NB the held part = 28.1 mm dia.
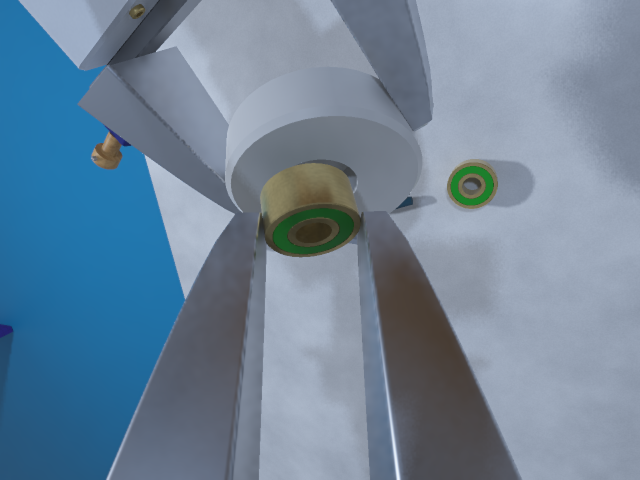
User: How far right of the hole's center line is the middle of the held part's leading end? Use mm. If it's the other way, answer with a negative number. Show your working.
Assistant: Leading end at (306, 195), hole at (317, 187)
Gap along the axis ≈ 11.9 mm
Pushed straight in, it lands at (303, 165)
Its miss has a component of 11.7 px left
Scale that way ≈ 2.97 px/mm
Offset = 11.7 / 2.97 = 3.9 mm
So: -3.9

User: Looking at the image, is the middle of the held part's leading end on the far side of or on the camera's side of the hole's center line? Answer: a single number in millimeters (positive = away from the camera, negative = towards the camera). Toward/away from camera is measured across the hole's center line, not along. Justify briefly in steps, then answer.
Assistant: Leading end at (306, 195), hole at (317, 187)
Gap along the axis ≈ 11.9 mm
Pushed straight in, it lands at (303, 165)
Its miss has a component of 23.0 px towards the camera
Scale that way ≈ 1.91 px/mm
Offset = 23.0 / 1.91 = 12.0 mm
So: -12.0

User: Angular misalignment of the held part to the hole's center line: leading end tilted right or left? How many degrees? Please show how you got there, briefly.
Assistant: Leading end at (306, 195)
10 mm back along its center line: (311, 222)
If it were straight, that would be at (308, 222)
The difference has a component of 2.8 px right
At about 3.41 px/mm, that's 2.8 / 3.41 = 0.8 mm
Its rear end leans asin(0.8 / 10) = 5° that way, so its leading end points left
So: 5° left
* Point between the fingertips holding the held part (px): (311, 223)
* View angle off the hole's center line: 52°
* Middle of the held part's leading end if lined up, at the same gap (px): (320, 215)
